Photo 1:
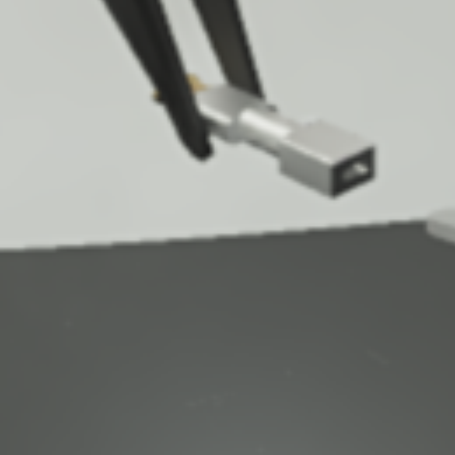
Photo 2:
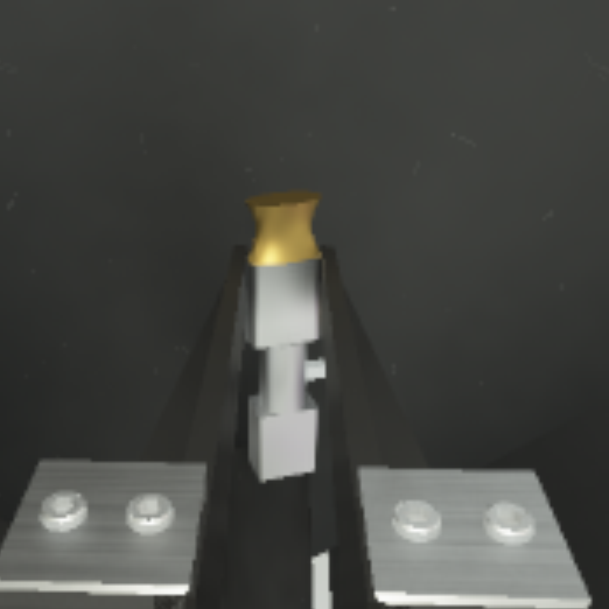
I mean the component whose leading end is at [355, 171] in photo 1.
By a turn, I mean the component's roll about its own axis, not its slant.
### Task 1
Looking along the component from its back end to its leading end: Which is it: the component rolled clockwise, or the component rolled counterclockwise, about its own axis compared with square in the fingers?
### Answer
counterclockwise
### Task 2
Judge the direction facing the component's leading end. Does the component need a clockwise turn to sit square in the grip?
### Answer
no
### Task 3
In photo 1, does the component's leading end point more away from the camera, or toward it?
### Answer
toward
